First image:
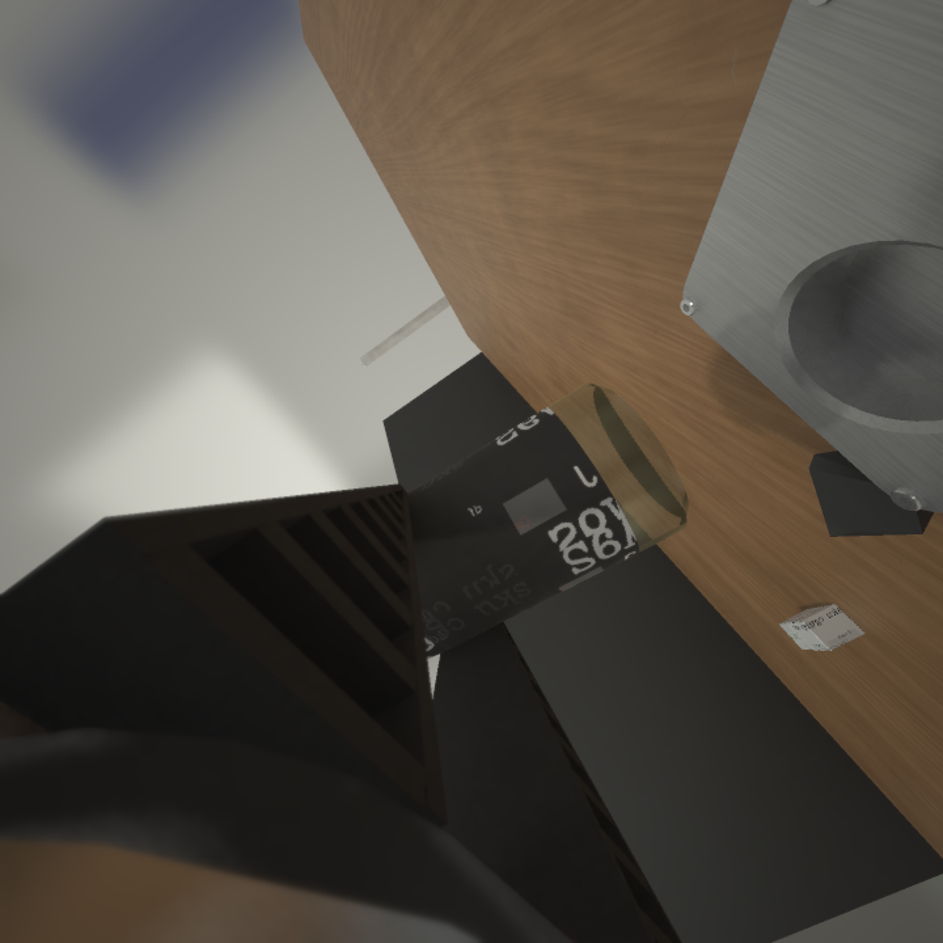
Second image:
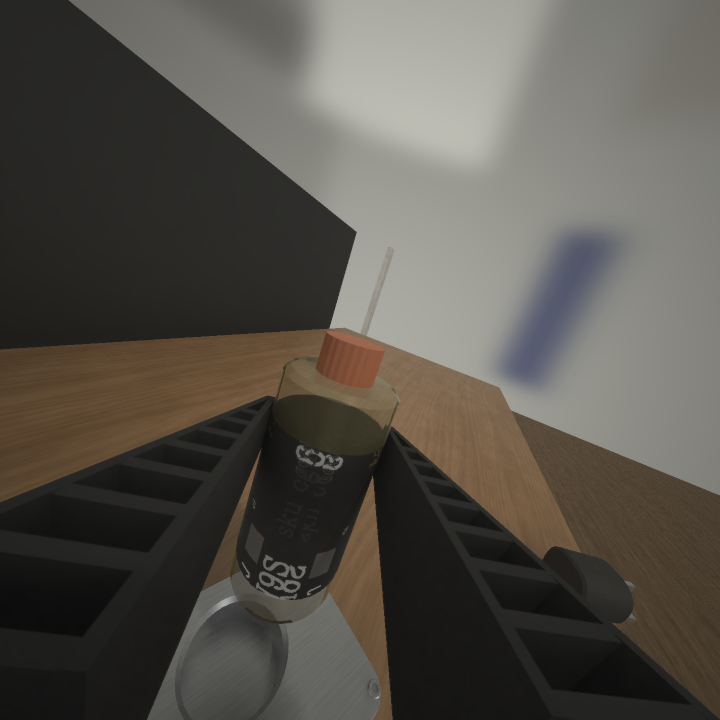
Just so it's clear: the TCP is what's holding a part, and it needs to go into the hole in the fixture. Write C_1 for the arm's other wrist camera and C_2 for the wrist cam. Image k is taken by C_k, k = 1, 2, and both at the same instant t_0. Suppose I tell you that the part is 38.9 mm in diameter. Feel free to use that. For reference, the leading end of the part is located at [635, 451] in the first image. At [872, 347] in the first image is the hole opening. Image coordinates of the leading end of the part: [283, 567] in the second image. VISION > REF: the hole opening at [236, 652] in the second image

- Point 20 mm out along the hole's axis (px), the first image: [785, 399]
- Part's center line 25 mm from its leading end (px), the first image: [540, 505]
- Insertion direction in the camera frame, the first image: [0.83, -0.54, -0.12]
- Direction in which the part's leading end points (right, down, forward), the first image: [0.84, -0.51, -0.18]
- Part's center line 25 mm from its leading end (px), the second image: [300, 515]
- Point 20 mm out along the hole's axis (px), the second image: [245, 622]
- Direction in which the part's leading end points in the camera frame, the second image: [-0.30, 0.93, 0.21]
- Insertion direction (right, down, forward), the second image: [-0.30, 0.92, 0.27]
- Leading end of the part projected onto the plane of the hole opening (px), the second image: [256, 653]
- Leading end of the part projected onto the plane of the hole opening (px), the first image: [861, 312]

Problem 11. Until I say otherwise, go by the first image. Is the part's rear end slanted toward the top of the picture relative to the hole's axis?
Yes

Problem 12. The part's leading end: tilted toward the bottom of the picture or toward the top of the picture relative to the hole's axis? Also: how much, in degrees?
2.4° down

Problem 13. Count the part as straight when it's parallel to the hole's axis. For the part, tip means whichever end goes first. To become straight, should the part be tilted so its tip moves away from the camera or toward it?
It should be tilted so its tip moves away from the camera.

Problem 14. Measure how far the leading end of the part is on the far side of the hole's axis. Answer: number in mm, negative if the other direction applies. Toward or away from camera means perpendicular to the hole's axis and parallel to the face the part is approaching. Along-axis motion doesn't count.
-3.9

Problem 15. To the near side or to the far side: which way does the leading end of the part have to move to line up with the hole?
Far side

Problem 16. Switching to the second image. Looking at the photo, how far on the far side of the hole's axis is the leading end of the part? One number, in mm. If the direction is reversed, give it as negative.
0.9

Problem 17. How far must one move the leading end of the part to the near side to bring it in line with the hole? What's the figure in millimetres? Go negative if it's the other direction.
0.9
